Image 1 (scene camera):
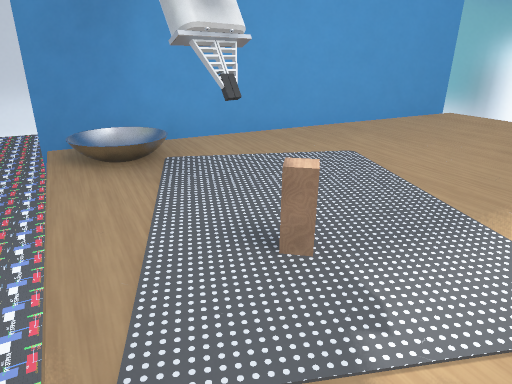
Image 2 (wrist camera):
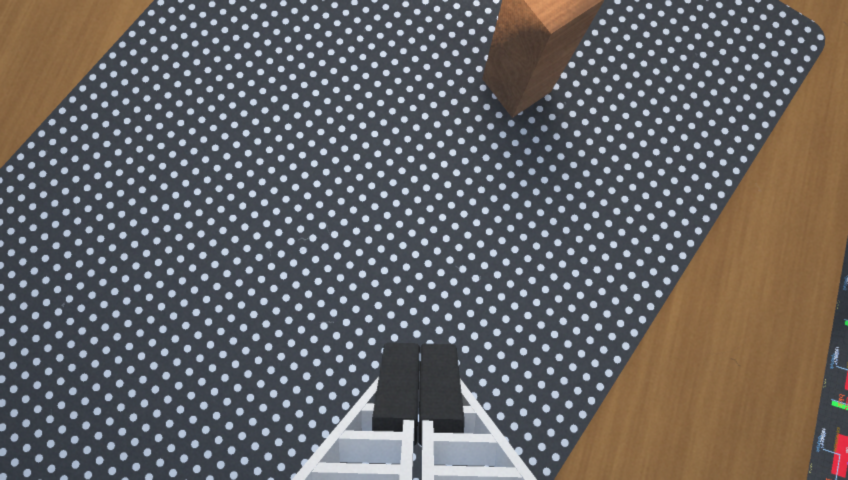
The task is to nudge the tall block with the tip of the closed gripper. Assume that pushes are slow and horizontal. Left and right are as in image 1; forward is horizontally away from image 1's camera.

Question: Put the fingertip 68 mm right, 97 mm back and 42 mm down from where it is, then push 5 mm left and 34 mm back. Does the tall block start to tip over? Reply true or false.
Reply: true
